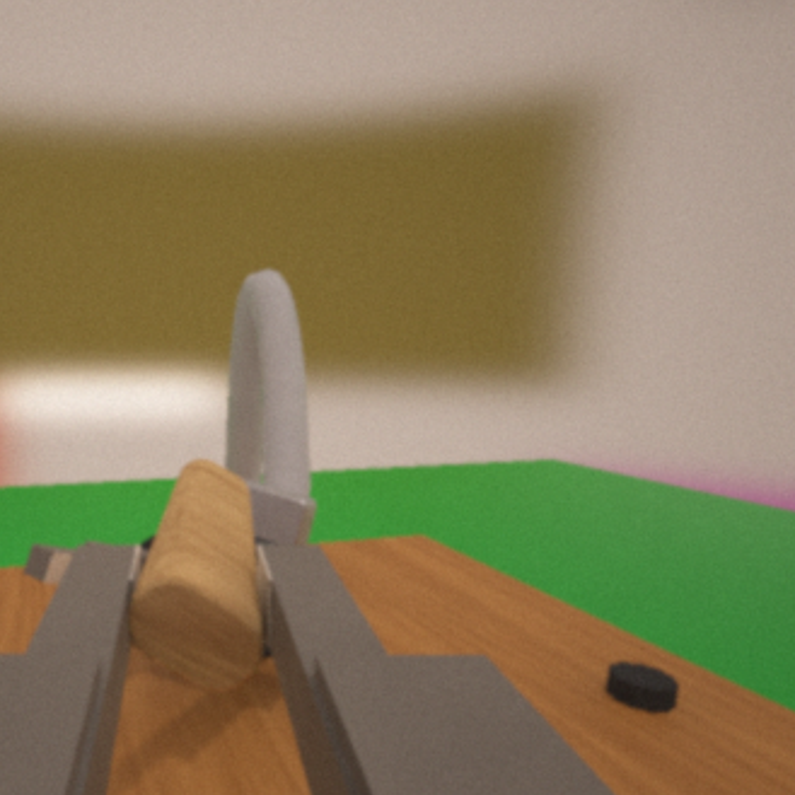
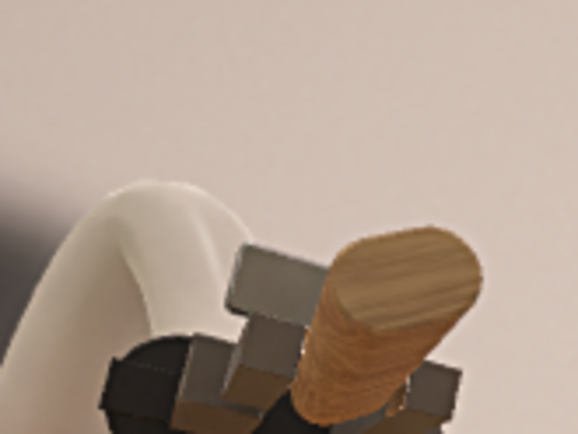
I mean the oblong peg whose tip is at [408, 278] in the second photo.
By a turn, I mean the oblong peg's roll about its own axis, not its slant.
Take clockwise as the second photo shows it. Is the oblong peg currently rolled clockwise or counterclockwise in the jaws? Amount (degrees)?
31° counterclockwise
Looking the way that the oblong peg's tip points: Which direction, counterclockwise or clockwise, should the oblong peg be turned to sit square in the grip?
counterclockwise
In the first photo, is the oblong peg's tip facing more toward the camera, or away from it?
away
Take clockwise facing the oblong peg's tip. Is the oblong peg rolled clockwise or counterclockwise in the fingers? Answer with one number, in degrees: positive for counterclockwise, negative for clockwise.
+31
